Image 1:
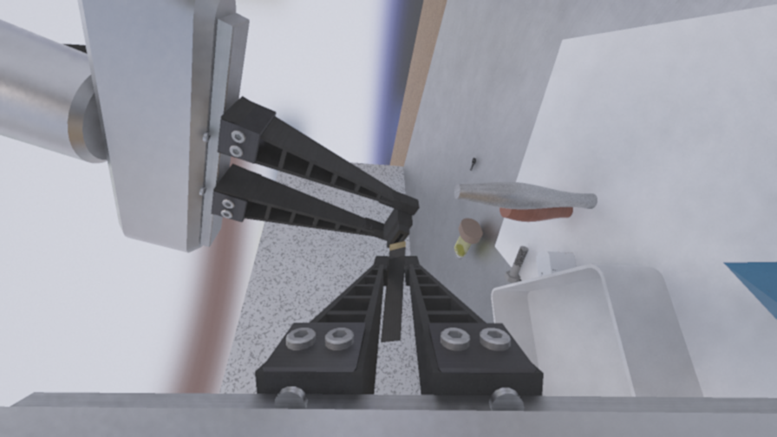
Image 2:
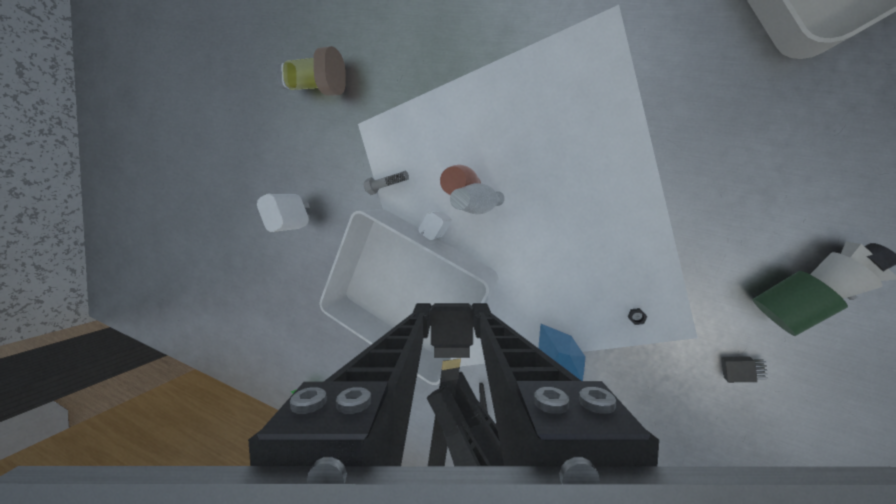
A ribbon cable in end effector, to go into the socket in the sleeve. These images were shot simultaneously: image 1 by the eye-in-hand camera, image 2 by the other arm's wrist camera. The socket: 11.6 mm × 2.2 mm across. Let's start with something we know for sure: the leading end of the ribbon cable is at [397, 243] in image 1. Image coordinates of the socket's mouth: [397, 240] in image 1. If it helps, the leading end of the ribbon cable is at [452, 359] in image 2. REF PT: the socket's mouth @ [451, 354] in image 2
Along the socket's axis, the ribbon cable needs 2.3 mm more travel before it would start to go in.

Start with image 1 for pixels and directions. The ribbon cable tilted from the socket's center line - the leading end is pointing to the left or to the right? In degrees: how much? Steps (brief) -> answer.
Leading end at [397, 243]
50 mm back along its center line: [391, 329]
If it were straight, that would be at [399, 323]
The difference has a component of 7.9 px to the left
At about 2.18 px/mm, that's 7.9 / 2.18 = 3.6 mm
Its rear end leans asin(3.6 / 50) = 4° that way, so its leading end points to the right
Answer: Right, 4°
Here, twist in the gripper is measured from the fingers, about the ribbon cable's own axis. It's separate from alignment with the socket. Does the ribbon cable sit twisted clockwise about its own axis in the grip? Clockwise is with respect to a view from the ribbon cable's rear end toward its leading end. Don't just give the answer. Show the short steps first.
Across its leading end, its midline runs from [390, 245] to [405, 241]
Square in the fingers, that would run from [389, 242] to [406, 243]
So it's rolled about 27° anticlockwise
Answer: No
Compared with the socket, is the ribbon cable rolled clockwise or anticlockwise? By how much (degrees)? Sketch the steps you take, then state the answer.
Across its leading end, its midline runs from [390, 245] to [405, 241]
Matched to the socket, that would run from [393, 247] to [401, 238]
So it's rolled about 36° clockwise
Answer: Clockwise, 36°
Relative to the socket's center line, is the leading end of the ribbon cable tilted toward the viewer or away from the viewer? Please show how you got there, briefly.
If it were straight, the ribbon cable would be seen about 46° from end-on
It's seen about 54° from end-on
Its rear end leans 54 - 46 = 8° away from the viewer, so its leading end points toward the viewer
Answer: Toward
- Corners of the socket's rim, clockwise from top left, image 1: [400, 233], [404, 235], [395, 247], [391, 246]
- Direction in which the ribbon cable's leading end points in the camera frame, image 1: [0.08, -0.75, 0.66]
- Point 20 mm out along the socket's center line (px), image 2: [452, 395]
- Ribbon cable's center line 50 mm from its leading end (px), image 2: [437, 459]
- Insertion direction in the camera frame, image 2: [-0.01, -1.00, -0.08]
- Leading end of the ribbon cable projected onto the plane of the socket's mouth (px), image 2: [452, 355]
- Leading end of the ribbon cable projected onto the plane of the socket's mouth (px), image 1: [397, 240]
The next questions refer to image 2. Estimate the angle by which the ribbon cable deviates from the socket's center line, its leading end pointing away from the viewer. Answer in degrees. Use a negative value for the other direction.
0
